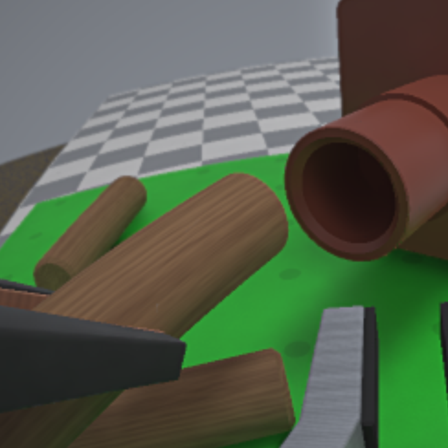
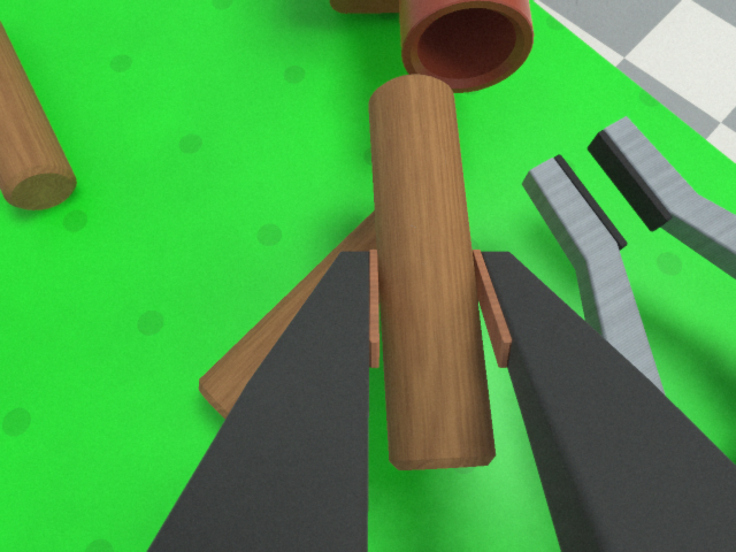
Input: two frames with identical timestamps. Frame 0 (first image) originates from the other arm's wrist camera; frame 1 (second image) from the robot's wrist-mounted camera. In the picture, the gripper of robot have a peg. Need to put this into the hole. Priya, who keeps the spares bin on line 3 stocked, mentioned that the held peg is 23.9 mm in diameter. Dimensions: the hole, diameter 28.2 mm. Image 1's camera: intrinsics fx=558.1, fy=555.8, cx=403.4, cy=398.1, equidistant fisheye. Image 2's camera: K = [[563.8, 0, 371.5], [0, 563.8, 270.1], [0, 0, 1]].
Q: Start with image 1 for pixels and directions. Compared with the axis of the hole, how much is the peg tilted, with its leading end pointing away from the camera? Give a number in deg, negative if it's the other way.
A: 0

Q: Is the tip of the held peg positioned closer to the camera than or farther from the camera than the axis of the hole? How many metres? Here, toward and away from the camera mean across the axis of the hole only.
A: farther, 0.0144 m

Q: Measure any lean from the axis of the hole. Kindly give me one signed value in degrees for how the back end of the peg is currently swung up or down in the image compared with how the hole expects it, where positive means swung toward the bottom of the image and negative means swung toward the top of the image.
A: +2°

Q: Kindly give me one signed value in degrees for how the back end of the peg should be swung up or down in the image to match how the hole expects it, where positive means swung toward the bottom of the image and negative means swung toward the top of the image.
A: -2°

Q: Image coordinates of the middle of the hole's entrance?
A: (342, 197)

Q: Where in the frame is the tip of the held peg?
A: (254, 213)

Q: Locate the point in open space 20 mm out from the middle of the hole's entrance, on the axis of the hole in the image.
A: (294, 228)

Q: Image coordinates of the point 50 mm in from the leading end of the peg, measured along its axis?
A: (105, 327)

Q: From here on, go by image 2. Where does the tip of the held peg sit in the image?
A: (410, 97)

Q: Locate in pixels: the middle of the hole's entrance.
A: (466, 51)

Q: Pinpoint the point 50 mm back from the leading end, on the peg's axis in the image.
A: (425, 265)

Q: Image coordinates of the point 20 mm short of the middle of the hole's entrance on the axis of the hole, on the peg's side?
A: (472, 110)

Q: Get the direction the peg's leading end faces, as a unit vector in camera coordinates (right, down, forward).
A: [-0.05, -0.94, 0.32]

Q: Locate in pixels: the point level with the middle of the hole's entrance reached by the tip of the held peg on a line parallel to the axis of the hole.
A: (408, 55)

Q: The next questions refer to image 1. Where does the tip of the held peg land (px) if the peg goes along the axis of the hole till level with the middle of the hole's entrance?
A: (289, 191)
